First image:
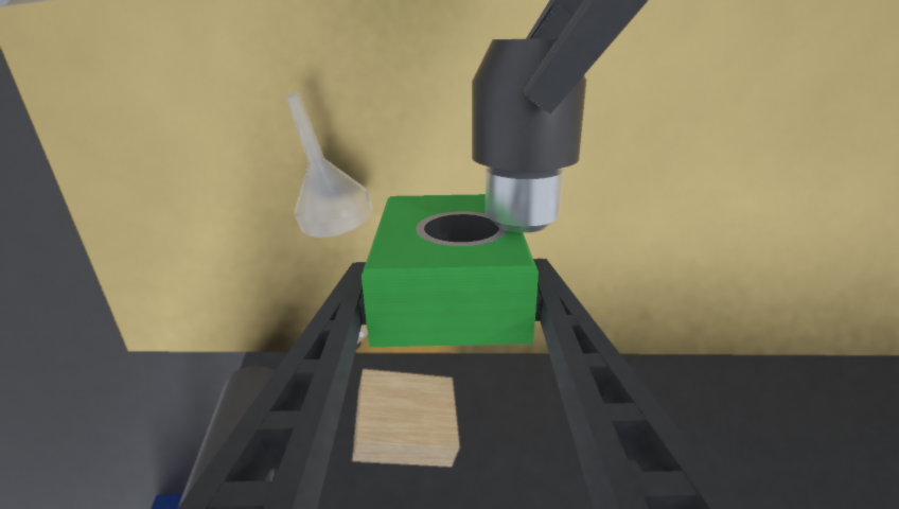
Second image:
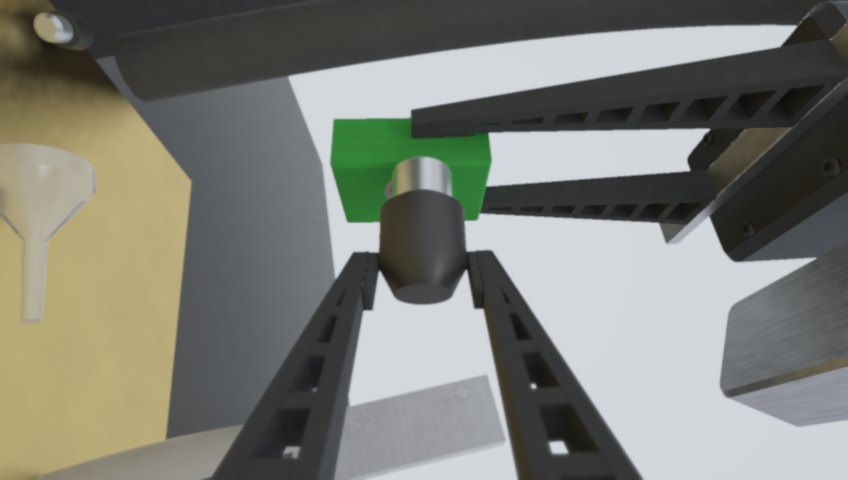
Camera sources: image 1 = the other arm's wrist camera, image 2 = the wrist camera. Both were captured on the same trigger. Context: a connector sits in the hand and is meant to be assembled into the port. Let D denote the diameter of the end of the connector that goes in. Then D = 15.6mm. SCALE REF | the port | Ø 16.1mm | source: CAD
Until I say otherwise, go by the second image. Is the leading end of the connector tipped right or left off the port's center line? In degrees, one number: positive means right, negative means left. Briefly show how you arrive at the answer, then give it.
Leading end at (421, 168)
30 mm back along its center line: (423, 273)
If it were straight, that would be at (425, 272)
The difference has a component of 2.0 px left
At about 4.27 px/mm, that's 2.0 / 4.27 = 0.5 mm
Its back end leans asin(0.5 / 30) = 1° that way, so its leading end points right
So: 1
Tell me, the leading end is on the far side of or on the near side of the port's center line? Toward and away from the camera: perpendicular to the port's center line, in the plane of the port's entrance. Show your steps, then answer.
The second image: leading end at (421, 168), port at (418, 192)
The first image: leading end at (521, 223), port at (461, 227)
Let g be the gap along the axis, d the offset away from the second image's camera, and s the offset to the right in the second image
s ≈ 1.1 mm
In the second image it looks -6.2 mm out along the axis: 0.83 g + 0.55 d = -6.2
In the first image it looks 12.7 mm across the axis (right is positive): -1.0 d + 0.05 s = 12.7
Solving: g = 0.9 mm, d = -12.6 mm
So: near side
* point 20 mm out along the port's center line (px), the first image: (460, 132)
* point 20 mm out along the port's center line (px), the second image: (420, 254)
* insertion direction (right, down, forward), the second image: [-0.03, -0.89, 0.45]
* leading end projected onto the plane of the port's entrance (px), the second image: (421, 165)
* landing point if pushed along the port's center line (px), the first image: (521, 227)
